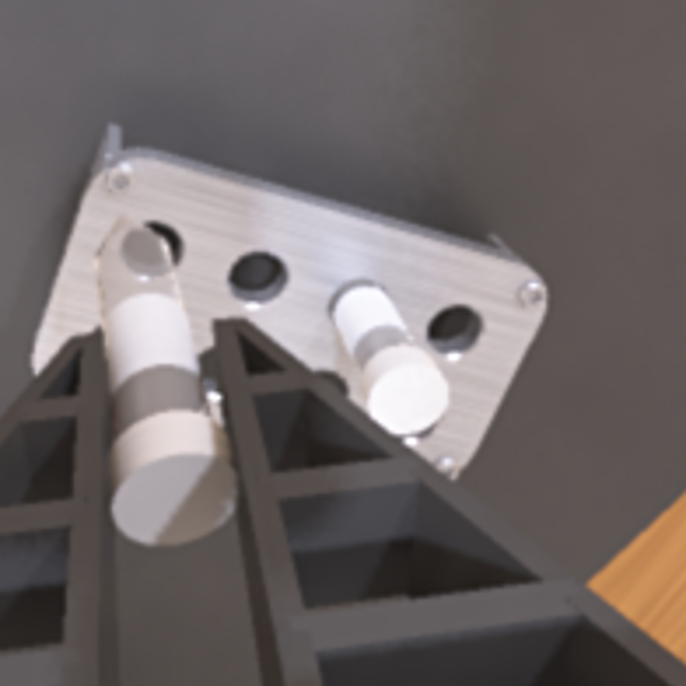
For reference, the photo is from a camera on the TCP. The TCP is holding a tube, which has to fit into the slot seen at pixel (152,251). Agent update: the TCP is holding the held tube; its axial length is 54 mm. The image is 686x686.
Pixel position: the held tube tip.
[125, 221]

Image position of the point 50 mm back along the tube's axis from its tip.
[171, 470]

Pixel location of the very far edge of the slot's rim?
[154, 278]

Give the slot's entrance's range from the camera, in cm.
16.6 cm

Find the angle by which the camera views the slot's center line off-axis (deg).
28°

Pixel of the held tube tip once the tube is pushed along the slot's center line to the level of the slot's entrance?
[123, 172]

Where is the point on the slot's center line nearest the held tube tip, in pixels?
[158, 310]

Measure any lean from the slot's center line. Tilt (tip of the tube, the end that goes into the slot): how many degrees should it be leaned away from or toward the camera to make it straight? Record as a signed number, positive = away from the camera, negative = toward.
9°

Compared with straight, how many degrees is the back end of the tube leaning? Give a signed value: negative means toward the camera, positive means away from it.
+9°

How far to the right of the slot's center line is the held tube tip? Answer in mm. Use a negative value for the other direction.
-5

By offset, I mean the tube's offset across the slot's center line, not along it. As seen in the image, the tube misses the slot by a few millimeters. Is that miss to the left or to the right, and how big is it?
To the left, 5 mm

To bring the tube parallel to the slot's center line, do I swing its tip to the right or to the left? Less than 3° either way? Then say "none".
Right

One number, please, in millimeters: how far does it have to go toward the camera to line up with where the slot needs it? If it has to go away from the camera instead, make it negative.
-18 mm

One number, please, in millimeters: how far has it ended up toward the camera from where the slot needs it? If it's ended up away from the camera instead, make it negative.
+18 mm

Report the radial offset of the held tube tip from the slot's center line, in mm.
18 mm
